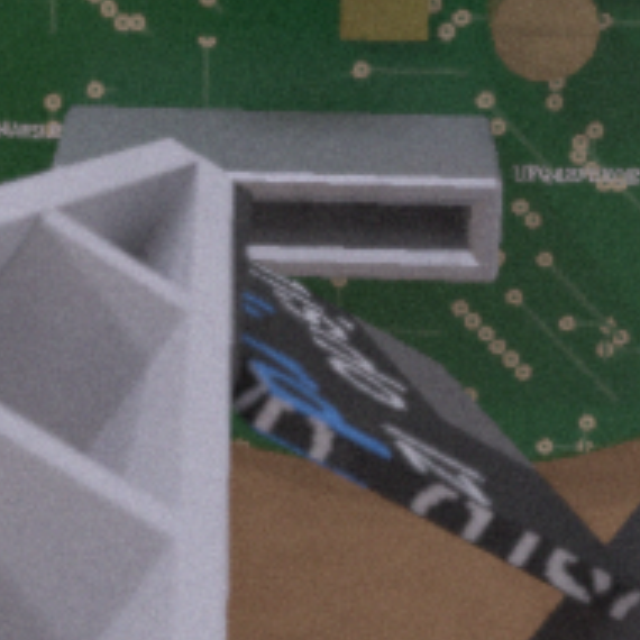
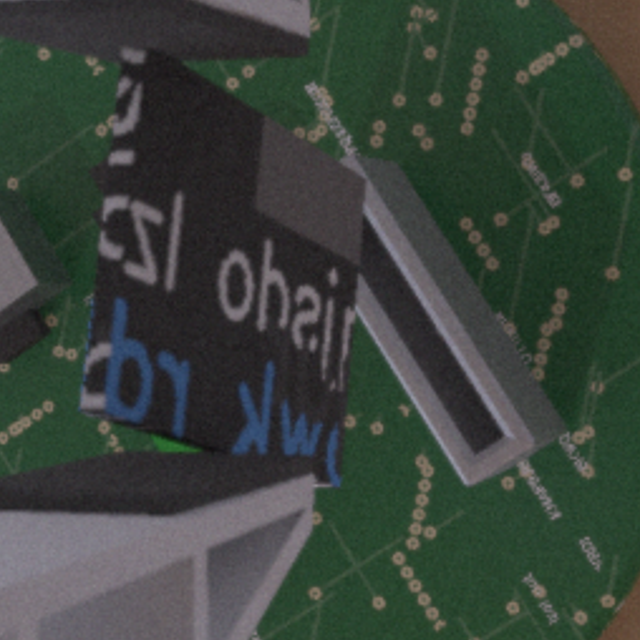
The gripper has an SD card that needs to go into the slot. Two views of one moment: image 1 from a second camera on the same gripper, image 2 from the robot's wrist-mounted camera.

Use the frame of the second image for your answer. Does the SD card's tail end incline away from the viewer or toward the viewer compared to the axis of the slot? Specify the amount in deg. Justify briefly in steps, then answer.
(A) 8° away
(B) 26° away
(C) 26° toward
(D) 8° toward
Leading end at (342, 331)
30 mm back along its center line: (130, 231)
If it were straight, that would be at (197, 346)
The difference has a component of 63.1 px away from the viewer
At about 14.8 px/mm, that's 63.1 / 14.8 = 4.3 mm
Its tail end leans asin(4.3 / 30) = 8° that way, so its leading end points toward the viewer
Answer: A
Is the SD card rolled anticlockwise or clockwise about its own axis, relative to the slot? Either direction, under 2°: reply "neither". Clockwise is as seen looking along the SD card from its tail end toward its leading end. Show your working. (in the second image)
Across its leading end, its midline runs from (328, 487) to (355, 180)
Matched to the slot, that would run from (409, 463) to (279, 207)
So it's rolled about 33° clockwise
Answer: clockwise
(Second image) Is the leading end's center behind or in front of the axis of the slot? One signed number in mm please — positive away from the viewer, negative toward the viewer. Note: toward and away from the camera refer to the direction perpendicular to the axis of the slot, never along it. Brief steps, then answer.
The second image: leading end at (342, 331), slot at (407, 318)
The first image: leading end at (273, 289), slot at (275, 227)
Let g be the gap along the axis, d the offset away from the second image's camera, and s the offset downward in the second image
s ≈ 0.5 mm
In the second image it looks 5.0 mm out along the axis: 0.27 g + 0.96 d - 0.01 s = 5.0
In the first image it looks 3.7 mm out along the axis: 0.33 g - 0.85 d - 0.42 s = 3.7
Solving: g = 14.7 mm, d = 1.1 mm
Answer: +1.1
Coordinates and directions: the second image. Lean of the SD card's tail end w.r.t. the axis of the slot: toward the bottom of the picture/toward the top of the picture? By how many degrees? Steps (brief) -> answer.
Leading end at (342, 331)
30 mm back along its center line: (130, 231)
If it were straight, that would be at (197, 346)
The difference has a component of 122.0 px toward the top of the picture
At about 15.88 px/mm, that's 122.0 / 15.88 = 7.7 mm
Its tail end leans asin(7.7 / 30) = 15° that way, so its leading end points toward the bottom of the picture
Answer: 15° up
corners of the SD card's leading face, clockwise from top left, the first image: (115, 180), (439, 363), (420, 391), (95, 211)
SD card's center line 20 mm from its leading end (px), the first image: (379, 419)
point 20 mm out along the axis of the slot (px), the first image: (269, 343)
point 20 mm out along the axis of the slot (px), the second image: (334, 325)
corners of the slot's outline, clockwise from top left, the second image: (313, 203), (343, 183), (504, 436), (472, 456)
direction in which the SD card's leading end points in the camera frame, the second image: [0.44, 0.25, 0.86]
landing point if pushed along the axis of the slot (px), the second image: (395, 325)
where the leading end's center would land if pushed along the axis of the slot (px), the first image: (276, 208)
